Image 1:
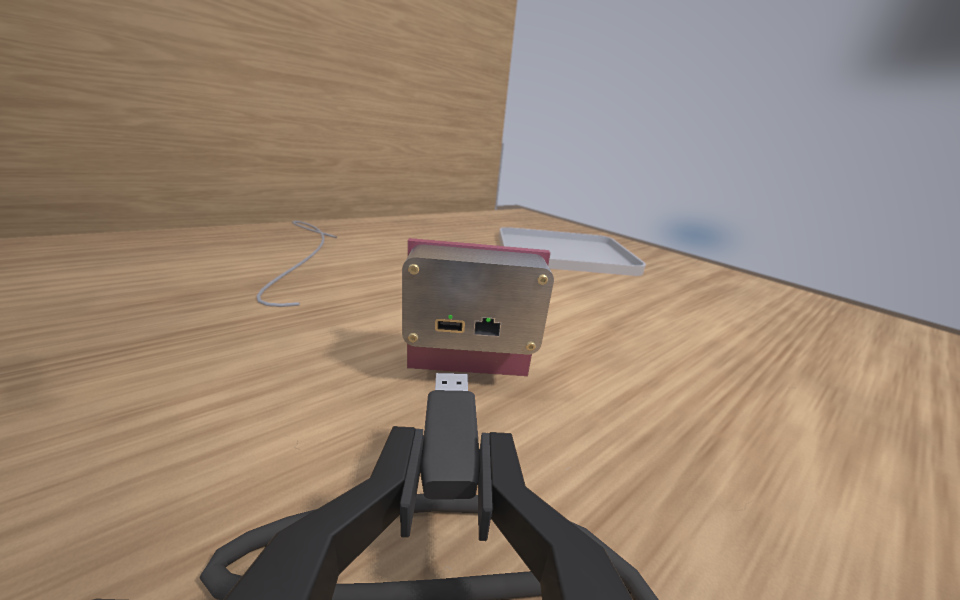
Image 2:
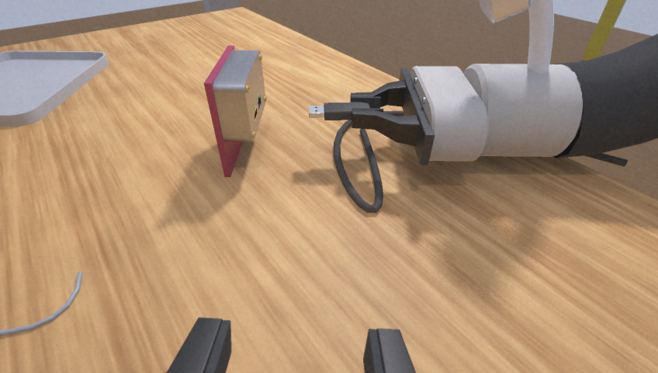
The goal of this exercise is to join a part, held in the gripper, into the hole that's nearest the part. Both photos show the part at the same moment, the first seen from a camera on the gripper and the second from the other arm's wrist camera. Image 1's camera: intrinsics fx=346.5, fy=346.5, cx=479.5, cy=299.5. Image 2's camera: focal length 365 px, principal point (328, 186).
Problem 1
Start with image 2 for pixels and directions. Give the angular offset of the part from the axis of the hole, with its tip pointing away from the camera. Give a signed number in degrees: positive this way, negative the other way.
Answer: -3.0
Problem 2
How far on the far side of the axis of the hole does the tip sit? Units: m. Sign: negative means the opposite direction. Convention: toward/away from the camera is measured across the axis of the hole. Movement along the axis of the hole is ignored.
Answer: 0.0030
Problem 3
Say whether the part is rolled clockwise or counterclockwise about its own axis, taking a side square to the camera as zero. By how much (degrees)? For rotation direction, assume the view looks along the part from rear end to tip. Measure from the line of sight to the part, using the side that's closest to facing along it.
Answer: Unclear from this view: somewhere between 17.0 deg counterclockwise and 47.0 deg counterclockwise. A closer look or another angle would help.
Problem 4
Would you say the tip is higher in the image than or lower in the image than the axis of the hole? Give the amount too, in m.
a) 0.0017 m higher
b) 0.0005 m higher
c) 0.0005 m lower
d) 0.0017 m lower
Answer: a
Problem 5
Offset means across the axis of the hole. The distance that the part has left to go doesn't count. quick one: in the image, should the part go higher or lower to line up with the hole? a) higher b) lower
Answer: b
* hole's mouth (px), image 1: (449, 325)
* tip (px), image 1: (451, 378)
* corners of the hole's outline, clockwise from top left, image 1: (437, 320), (462, 322), (462, 331), (437, 329)
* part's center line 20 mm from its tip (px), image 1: (451, 415)
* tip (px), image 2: (308, 111)
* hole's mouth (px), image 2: (255, 113)
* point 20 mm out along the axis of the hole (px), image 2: (281, 113)
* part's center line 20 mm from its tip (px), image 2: (334, 111)
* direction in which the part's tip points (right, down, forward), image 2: [-1.00, 0.03, -0.04]
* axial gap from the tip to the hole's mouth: 0.0406 m
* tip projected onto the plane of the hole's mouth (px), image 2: (256, 111)
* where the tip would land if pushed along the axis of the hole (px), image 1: (456, 326)
